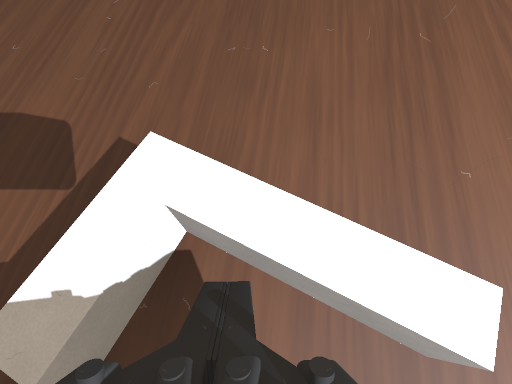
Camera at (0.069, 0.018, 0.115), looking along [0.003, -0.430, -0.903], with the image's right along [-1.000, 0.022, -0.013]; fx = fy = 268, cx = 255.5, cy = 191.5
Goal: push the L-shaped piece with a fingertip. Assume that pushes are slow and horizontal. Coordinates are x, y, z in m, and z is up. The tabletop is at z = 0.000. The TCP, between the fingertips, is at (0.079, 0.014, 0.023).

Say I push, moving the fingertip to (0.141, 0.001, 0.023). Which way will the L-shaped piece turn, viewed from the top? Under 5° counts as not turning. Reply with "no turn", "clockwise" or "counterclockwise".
clockwise
